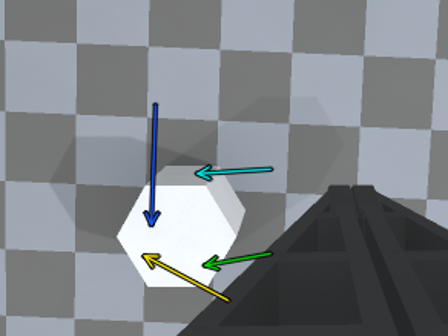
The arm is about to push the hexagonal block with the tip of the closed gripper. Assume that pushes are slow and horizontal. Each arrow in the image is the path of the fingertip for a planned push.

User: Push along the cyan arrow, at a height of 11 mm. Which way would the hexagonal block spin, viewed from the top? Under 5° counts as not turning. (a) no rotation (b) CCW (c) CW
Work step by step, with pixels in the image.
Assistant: The push goes from (271, 169) to (197, 173).
In the image, it goes mostly left.
The center of mass is at (185, 222). Projected to the push's height, it's at (189, 216).
The push's line passes above the center of mass.
Pushing left, above the center of mass, turns it counterclockwise.
Answer: b
